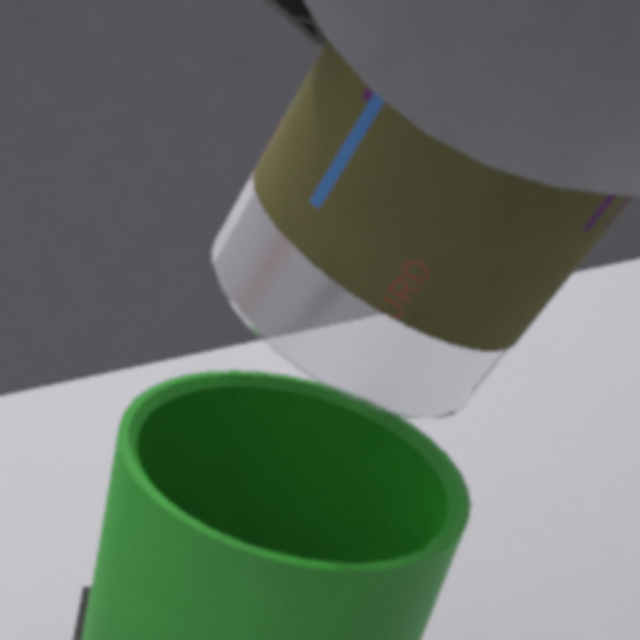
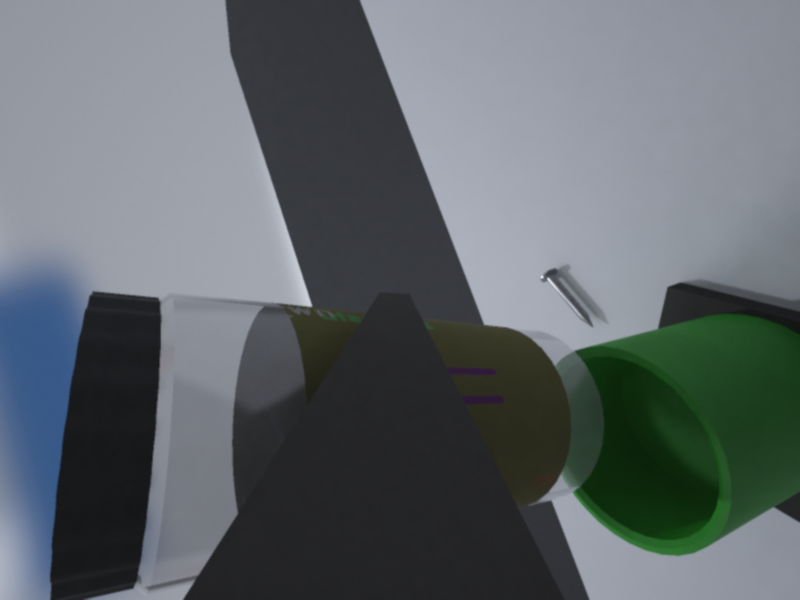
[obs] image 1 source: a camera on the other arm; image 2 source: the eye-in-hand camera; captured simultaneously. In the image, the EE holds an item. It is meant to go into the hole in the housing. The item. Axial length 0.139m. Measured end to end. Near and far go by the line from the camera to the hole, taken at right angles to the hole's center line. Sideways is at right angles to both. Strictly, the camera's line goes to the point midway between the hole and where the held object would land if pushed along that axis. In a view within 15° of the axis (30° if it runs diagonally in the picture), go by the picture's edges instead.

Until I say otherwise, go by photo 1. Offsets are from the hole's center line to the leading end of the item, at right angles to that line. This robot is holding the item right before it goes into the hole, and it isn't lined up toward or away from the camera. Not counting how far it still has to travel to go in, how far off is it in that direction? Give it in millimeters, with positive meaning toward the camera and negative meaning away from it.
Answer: -24.5 mm

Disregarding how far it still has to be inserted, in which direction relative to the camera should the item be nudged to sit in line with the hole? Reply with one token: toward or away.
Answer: toward

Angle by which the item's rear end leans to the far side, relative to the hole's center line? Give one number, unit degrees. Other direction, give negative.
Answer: -1

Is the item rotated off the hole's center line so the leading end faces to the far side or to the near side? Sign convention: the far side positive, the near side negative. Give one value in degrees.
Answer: +1

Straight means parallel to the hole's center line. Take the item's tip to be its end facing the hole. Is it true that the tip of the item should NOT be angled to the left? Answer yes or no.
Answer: yes

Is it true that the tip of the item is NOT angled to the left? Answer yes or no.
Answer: no

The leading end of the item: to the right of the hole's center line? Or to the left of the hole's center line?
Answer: Right

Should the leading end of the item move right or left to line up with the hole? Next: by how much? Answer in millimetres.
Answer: Left, 1.4 mm

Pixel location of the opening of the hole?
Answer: [295, 457]

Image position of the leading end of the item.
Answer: [340, 323]

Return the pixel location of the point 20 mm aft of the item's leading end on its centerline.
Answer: [392, 246]

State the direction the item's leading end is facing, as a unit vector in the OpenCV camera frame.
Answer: [-0.45, 0.69, 0.57]

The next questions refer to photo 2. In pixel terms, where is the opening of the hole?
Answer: [615, 445]

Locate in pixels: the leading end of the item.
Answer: [527, 411]

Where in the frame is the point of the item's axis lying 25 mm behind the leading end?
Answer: [480, 413]

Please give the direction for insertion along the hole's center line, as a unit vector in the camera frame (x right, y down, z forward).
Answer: [0.91, -0.16, 0.38]

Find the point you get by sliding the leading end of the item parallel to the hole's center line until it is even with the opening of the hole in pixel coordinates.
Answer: [567, 399]

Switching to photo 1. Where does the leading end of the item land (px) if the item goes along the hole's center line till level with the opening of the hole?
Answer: [317, 405]

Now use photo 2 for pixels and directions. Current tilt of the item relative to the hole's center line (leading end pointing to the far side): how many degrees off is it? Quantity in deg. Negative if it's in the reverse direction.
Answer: +15

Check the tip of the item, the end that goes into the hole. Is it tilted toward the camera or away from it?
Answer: Away from it
